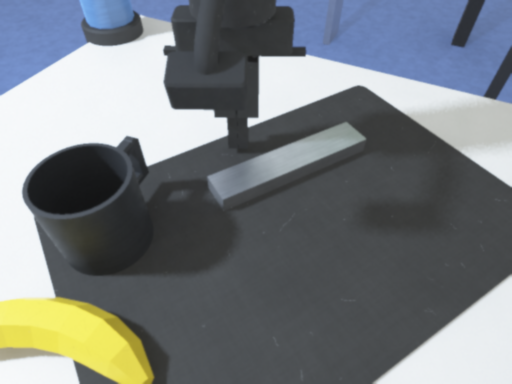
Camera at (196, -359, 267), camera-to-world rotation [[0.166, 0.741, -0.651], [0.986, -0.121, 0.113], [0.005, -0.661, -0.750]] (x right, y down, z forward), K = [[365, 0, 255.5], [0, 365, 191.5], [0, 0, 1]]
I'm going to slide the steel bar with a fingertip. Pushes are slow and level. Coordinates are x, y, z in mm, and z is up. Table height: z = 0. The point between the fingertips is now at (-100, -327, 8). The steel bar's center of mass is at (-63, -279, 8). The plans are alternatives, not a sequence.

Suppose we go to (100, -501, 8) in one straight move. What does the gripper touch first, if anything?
The steel bar

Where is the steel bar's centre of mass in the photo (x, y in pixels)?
(290, 162)

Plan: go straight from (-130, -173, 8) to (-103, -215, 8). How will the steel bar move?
It slides along with almost no turn.

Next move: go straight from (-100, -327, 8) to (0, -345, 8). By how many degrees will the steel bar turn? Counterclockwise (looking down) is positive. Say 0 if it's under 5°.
29

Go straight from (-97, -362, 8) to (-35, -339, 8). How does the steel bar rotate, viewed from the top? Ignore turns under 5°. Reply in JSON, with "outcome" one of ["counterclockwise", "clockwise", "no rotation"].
{"outcome": "counterclockwise"}

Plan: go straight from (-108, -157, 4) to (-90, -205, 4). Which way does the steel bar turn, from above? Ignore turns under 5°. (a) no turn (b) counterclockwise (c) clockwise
a

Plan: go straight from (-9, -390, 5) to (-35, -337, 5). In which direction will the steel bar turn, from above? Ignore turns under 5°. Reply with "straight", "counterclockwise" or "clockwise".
straight

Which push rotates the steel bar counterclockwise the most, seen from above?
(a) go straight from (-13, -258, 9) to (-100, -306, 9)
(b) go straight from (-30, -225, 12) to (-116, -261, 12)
(b)

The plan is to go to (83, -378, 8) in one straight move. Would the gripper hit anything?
Yes
